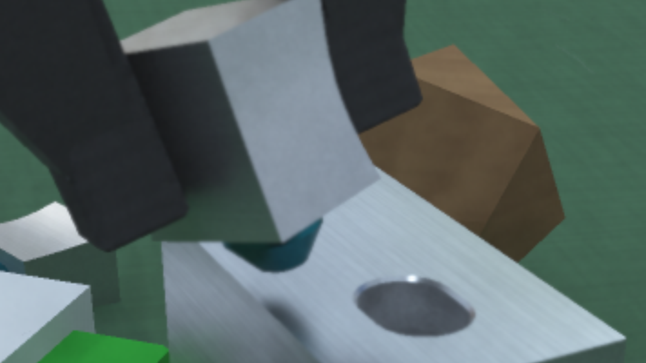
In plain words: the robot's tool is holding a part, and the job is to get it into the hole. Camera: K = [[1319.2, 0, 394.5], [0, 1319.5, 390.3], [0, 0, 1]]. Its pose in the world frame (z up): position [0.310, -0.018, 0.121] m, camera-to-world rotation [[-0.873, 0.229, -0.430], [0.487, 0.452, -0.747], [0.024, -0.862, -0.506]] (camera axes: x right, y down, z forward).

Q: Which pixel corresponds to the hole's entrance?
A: [413, 305]
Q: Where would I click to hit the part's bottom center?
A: [284, 263]
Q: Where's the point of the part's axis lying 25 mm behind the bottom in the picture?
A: [201, 38]
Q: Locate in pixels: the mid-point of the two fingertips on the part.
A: [254, 168]
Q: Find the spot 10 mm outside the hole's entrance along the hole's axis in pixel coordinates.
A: [416, 218]
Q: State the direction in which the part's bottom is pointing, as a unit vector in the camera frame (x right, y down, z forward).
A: [0.30, 0.86, 0.42]
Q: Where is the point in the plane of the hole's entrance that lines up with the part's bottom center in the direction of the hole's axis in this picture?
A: [284, 290]
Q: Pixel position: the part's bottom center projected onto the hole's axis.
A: [414, 278]
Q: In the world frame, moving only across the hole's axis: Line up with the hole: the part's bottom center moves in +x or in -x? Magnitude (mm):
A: -x, 10.8 mm
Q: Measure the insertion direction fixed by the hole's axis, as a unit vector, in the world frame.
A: [0.00, 0.00, -1.00]
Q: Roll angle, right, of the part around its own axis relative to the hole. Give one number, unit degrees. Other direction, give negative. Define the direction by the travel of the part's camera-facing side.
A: +21
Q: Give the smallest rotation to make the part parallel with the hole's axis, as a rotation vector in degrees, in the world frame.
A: [-13, -14, 0]
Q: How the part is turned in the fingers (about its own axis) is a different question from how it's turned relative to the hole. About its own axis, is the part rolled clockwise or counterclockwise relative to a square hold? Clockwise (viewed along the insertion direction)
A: counterclockwise
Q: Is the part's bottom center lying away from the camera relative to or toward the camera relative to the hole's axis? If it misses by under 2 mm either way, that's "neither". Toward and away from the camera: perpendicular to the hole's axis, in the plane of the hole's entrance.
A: away
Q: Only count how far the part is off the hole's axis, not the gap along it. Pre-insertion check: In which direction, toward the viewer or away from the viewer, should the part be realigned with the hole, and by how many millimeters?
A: Toward the viewer, 3.2 mm
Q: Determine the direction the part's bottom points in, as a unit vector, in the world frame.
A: [-0.24, 0.22, -0.94]
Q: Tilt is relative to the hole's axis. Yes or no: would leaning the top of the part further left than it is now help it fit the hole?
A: no
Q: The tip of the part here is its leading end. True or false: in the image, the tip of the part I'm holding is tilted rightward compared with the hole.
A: True
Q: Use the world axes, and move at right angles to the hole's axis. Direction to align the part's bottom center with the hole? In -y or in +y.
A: +y
